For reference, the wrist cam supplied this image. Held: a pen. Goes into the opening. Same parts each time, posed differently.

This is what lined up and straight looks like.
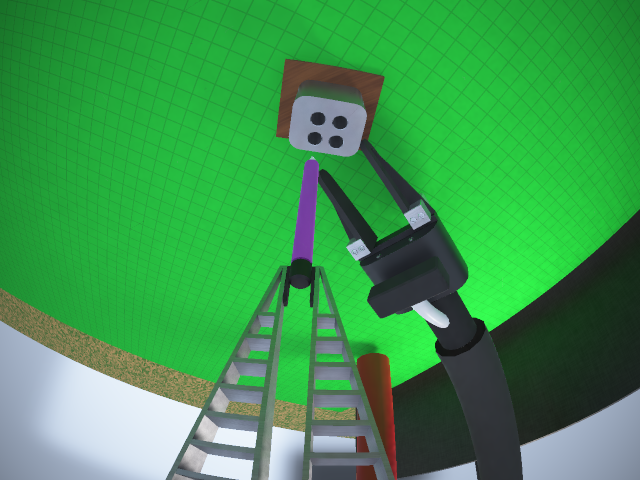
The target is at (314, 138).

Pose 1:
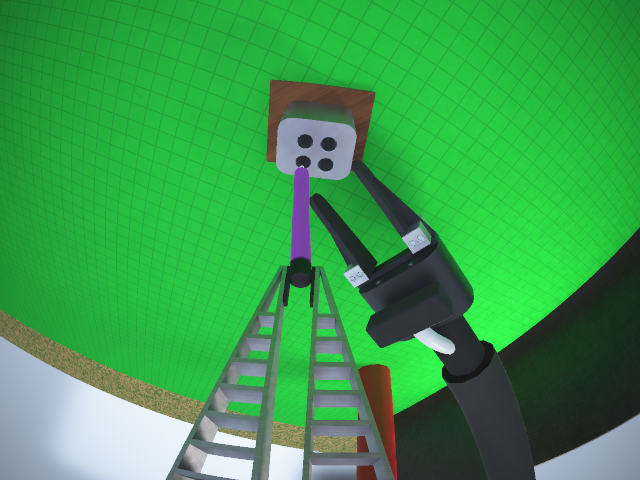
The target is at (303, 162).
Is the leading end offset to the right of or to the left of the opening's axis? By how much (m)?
Left, 0.0006 m
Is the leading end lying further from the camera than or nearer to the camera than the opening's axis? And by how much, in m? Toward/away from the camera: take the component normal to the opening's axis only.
Nearer, 0.0019 m
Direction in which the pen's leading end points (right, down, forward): [-0.04, -0.63, 0.77]

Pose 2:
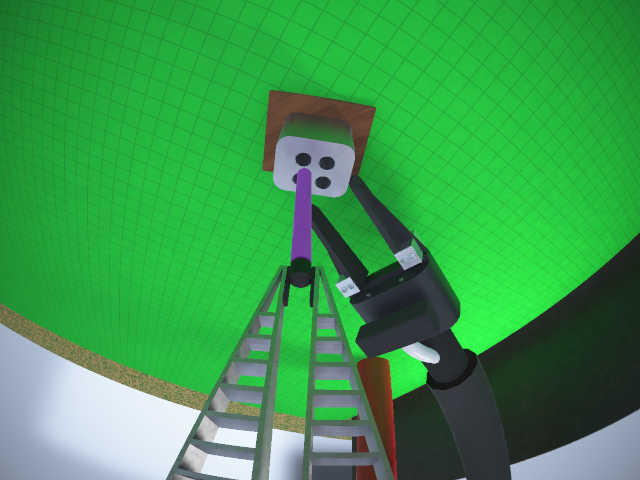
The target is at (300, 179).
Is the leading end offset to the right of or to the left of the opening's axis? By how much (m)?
Right, 0.0017 m
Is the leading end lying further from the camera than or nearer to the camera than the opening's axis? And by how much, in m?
Nearer, 0.0118 m
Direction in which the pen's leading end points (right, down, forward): [-0.02, -0.62, 0.78]

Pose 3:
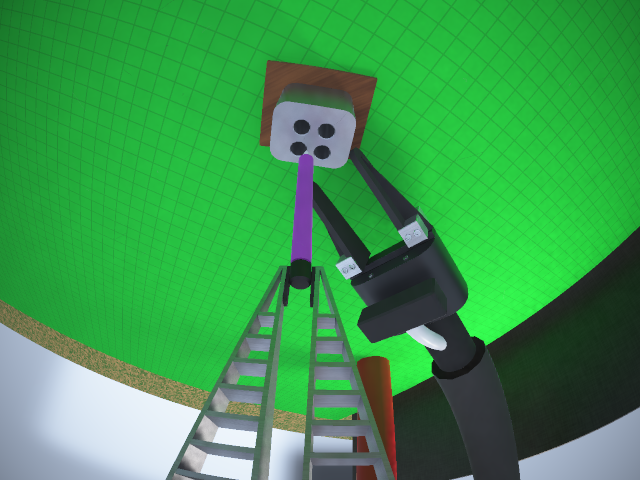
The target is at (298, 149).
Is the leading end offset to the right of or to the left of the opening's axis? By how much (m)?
Right, 0.0057 m
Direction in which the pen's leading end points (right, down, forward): [-0.01, -0.72, 0.70]

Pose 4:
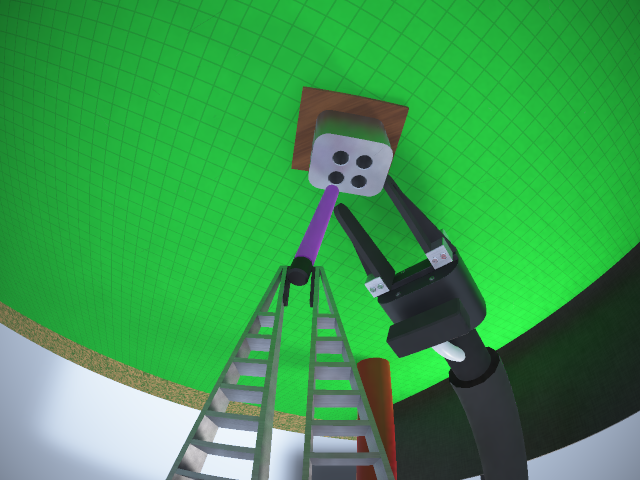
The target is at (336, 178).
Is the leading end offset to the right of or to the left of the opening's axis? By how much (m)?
Left, 0.0011 m
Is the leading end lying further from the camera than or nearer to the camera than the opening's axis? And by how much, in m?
Further, 0.0046 m
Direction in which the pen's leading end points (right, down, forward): [0.18, -0.50, 0.84]

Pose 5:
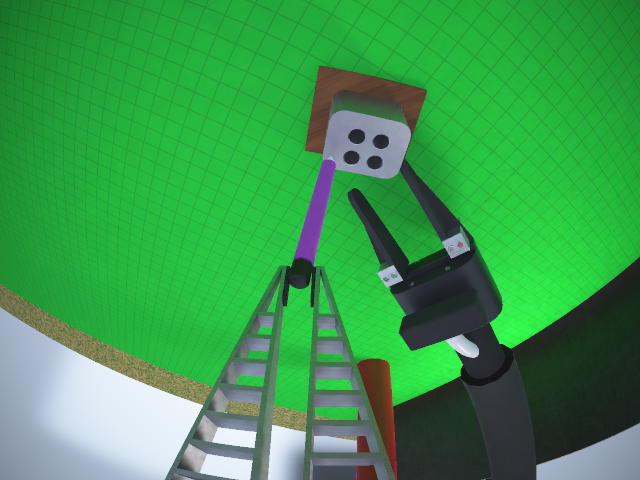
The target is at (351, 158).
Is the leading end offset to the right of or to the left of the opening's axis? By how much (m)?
Left, 0.0140 m
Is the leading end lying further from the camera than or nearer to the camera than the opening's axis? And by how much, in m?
Nearer, 0.0006 m
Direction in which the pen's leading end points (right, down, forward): [0.15, -0.68, 0.72]

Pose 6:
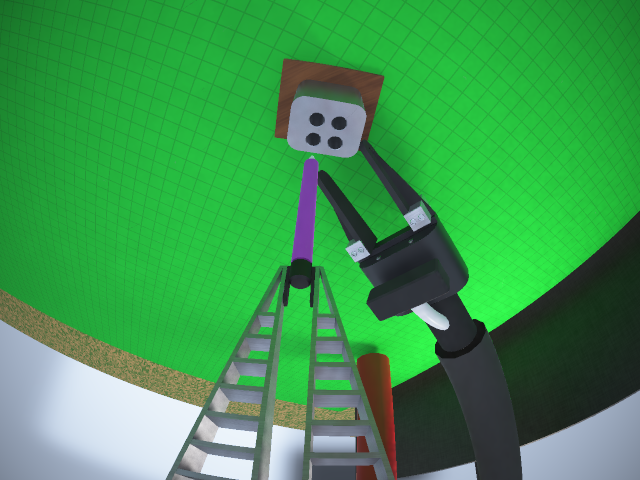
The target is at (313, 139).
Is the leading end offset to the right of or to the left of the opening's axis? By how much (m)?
Right, 0.0005 m
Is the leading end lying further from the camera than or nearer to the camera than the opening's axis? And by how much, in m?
Nearer, 0.0001 m
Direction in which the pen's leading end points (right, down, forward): [0.03, -0.69, 0.72]

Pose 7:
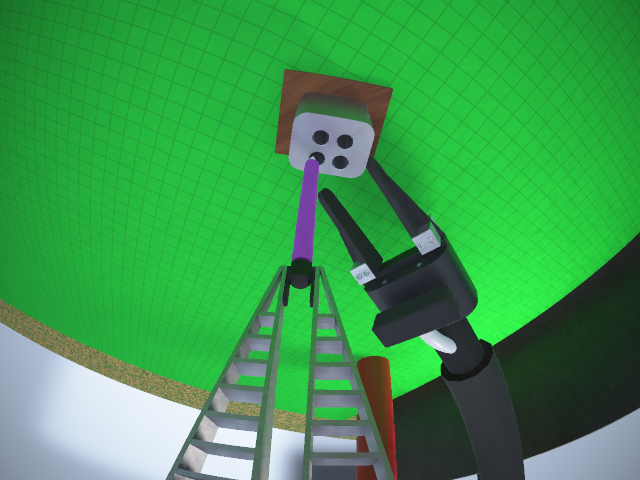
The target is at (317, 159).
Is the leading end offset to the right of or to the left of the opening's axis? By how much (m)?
Left, 0.0029 m
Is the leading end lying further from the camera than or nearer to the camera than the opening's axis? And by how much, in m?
Nearer, 0.0028 m
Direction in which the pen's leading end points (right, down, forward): [0.04, -0.68, 0.73]
